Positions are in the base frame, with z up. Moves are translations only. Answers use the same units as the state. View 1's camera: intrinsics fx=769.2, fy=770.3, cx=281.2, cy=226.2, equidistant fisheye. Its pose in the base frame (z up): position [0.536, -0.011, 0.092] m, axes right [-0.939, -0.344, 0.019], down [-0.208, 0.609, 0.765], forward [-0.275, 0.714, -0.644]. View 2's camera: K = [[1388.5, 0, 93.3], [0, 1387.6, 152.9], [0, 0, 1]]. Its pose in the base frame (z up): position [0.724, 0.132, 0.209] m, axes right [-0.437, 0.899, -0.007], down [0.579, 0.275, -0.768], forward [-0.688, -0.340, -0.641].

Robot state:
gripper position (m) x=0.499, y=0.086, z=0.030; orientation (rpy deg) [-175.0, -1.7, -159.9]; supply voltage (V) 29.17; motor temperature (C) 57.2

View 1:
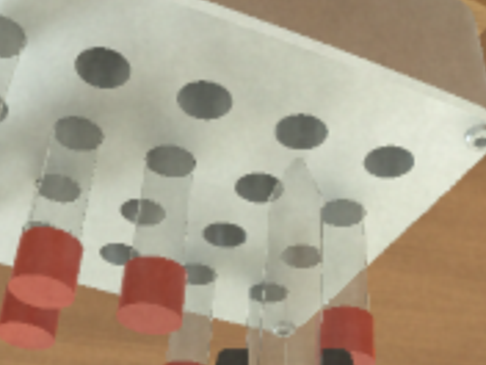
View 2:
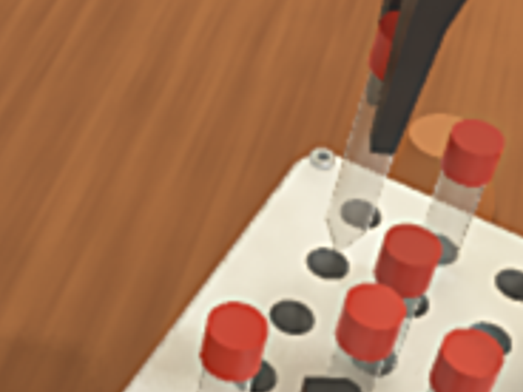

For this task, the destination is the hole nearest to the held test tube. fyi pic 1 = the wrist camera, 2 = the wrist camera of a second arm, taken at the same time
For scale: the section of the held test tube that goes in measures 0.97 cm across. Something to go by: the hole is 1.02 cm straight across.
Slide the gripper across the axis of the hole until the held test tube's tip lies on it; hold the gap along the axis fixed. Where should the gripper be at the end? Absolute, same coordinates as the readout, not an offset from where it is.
x=0.499, y=0.085, z=0.030
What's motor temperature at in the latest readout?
57.2 C
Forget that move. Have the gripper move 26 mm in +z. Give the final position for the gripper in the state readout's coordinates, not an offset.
x=0.499, y=0.086, z=0.056
